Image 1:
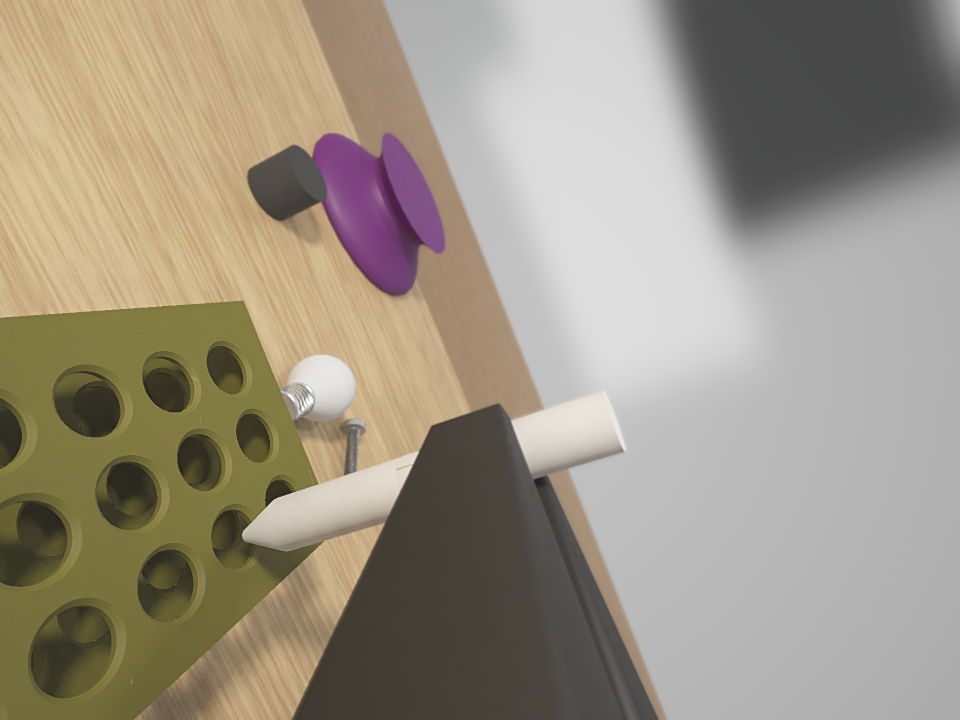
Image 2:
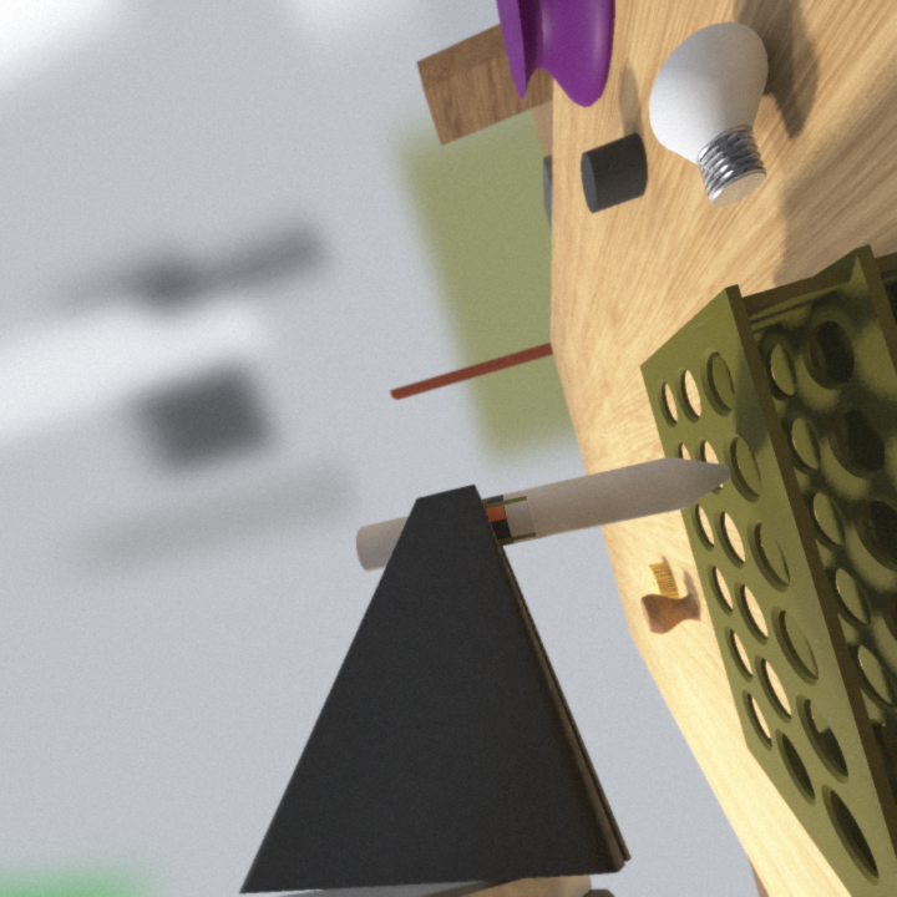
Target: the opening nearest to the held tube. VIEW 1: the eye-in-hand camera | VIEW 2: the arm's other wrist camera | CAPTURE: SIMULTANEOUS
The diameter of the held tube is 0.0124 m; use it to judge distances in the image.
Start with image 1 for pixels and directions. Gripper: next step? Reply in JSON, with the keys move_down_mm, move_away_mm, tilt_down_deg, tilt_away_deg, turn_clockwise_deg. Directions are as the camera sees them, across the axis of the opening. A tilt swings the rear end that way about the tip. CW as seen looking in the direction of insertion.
{"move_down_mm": -0.2, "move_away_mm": 0.2, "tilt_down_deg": 0, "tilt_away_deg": 0, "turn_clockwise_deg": 0}
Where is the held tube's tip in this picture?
(247, 535)
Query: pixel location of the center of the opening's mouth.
(238, 537)
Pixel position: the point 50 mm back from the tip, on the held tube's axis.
(431, 477)
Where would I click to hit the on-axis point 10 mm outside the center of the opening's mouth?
(271, 527)
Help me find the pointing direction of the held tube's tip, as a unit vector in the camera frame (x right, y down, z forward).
[-0.90, 0.34, 0.27]
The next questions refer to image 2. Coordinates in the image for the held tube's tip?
(728, 471)
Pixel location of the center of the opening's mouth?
(741, 467)
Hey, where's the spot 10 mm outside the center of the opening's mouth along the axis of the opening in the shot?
(693, 477)
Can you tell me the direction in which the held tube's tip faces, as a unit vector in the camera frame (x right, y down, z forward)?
[0.95, -0.24, -0.21]
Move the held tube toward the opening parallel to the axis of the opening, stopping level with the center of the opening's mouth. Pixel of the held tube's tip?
(741, 468)
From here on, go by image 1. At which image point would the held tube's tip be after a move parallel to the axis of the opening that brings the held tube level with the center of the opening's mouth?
(237, 538)
